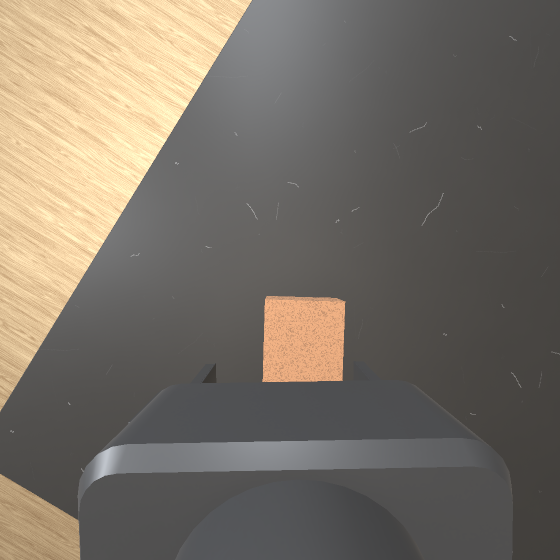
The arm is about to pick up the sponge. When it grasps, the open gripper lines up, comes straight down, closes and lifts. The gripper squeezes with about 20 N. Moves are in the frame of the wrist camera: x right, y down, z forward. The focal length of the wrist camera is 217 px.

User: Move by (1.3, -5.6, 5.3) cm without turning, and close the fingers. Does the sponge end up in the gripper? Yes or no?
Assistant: No

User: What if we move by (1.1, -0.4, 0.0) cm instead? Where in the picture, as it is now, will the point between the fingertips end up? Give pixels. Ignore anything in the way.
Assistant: (301, 367)

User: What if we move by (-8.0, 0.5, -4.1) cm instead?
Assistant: (113, 421)
